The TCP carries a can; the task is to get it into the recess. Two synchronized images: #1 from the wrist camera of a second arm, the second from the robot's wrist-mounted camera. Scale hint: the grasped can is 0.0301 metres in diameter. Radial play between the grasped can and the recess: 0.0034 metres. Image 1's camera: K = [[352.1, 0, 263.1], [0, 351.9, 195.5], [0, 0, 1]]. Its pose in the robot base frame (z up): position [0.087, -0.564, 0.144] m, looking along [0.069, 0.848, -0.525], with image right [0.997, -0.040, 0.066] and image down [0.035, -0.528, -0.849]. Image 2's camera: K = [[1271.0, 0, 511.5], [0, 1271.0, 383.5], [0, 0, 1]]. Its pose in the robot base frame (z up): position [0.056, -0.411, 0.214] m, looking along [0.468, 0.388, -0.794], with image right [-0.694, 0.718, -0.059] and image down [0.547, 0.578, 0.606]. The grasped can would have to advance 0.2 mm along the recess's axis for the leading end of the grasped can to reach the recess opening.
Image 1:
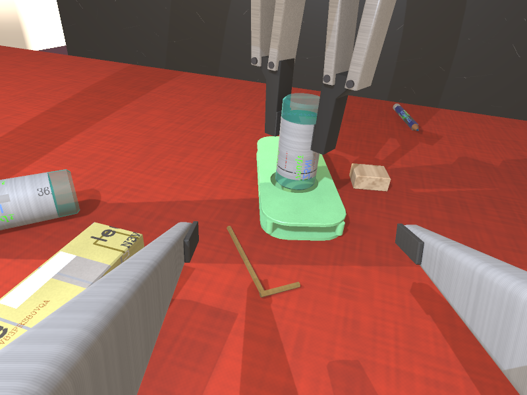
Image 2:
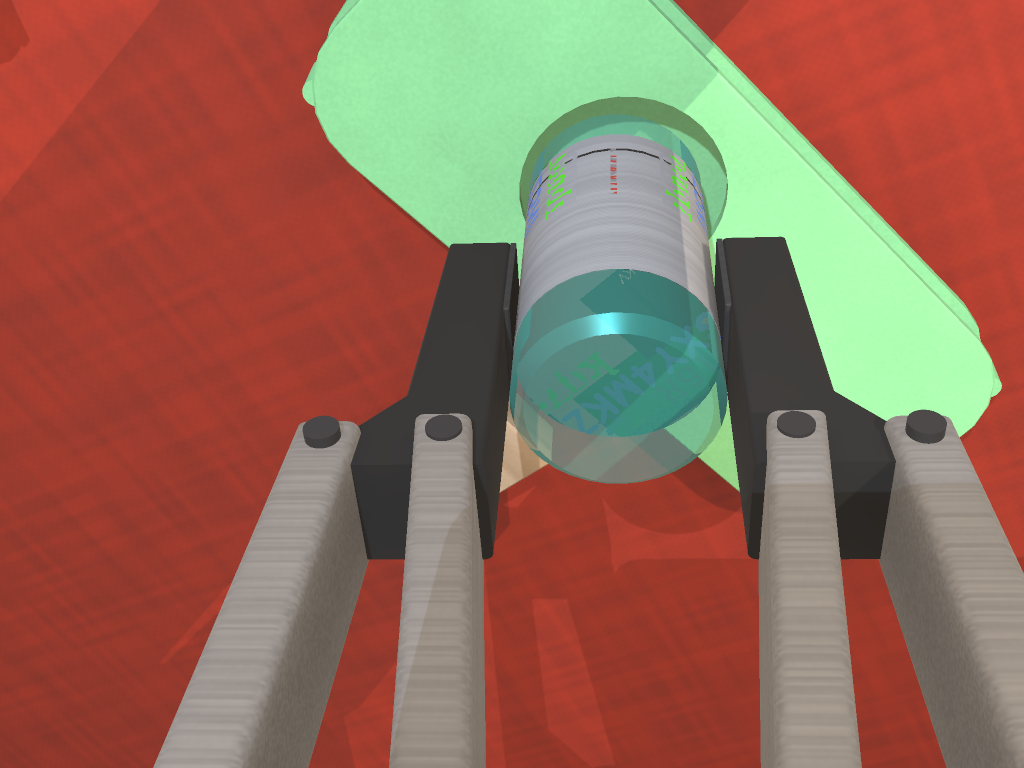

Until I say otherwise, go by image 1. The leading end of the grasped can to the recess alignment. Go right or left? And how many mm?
left, 0.5 mm

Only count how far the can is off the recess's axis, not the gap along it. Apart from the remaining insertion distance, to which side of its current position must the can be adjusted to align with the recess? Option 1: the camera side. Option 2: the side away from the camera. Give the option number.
2

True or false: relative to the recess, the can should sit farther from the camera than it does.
True
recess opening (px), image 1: (294, 180)
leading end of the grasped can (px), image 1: (294, 181)
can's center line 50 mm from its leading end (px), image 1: (303, 118)
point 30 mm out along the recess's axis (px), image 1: (298, 144)
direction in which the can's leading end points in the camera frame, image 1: [-0.07, 0.85, 0.52]
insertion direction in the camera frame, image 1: [-0.07, 0.85, 0.52]
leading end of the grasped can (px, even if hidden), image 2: (614, 187)
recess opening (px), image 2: (622, 193)
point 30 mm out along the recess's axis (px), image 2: (624, 285)
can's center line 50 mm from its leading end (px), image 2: (617, 353)
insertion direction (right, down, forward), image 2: [0.06, -0.61, 0.79]
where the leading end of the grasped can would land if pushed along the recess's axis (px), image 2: (614, 187)
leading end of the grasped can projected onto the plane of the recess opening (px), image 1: (294, 181)
